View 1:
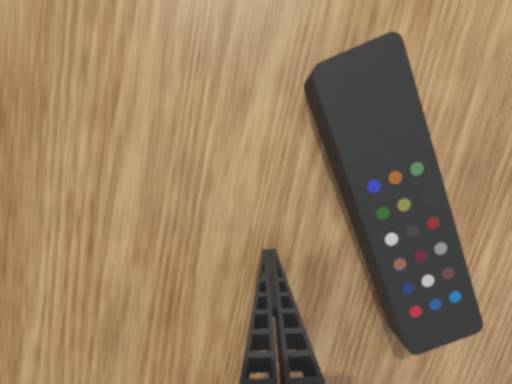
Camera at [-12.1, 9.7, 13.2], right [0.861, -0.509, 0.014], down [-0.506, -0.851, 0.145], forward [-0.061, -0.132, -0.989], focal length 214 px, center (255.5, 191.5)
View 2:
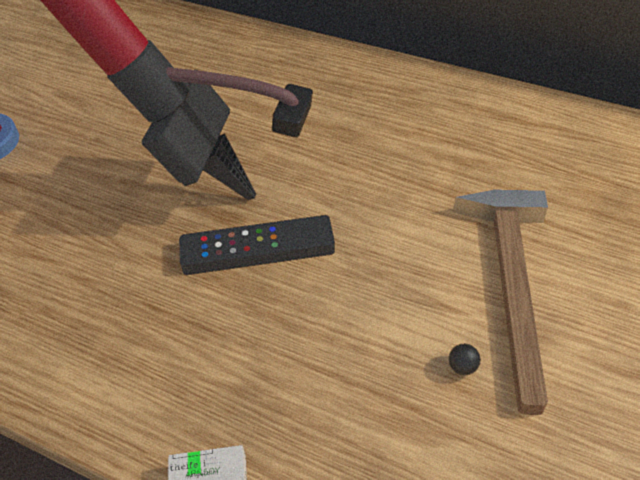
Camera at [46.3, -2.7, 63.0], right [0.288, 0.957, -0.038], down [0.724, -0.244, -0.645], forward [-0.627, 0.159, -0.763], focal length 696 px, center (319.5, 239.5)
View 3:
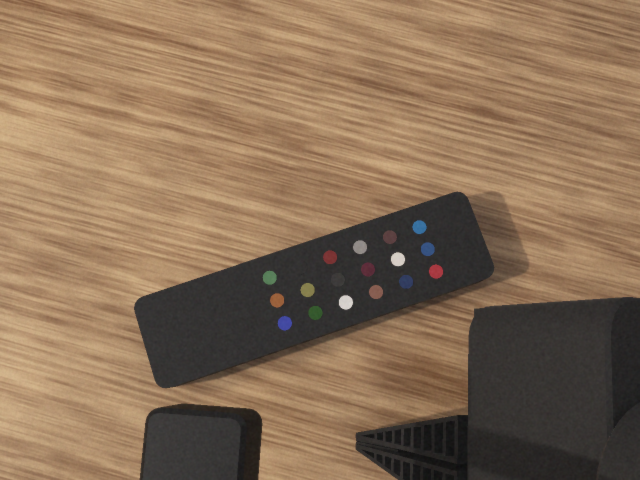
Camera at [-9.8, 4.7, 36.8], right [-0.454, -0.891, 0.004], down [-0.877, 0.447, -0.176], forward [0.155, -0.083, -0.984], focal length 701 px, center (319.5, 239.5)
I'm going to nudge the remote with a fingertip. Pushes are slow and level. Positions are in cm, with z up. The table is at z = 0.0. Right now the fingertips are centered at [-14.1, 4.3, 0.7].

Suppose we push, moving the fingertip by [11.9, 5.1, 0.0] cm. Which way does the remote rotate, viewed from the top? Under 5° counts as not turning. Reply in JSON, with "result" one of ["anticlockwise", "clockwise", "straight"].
{"result": "clockwise"}
